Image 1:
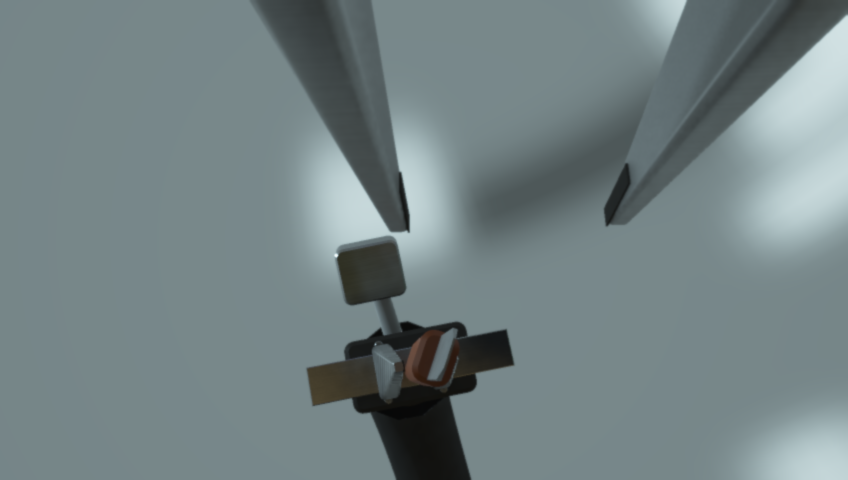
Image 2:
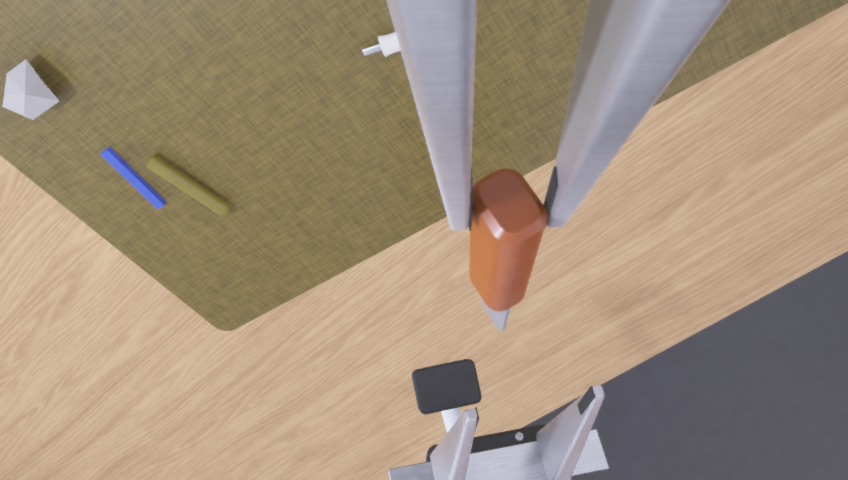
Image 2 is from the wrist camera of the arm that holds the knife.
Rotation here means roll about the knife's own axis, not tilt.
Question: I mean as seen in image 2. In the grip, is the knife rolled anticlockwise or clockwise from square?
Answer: anticlockwise

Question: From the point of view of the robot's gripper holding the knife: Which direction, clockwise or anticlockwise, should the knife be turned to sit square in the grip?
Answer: clockwise

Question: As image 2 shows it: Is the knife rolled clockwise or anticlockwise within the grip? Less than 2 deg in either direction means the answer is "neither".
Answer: anticlockwise
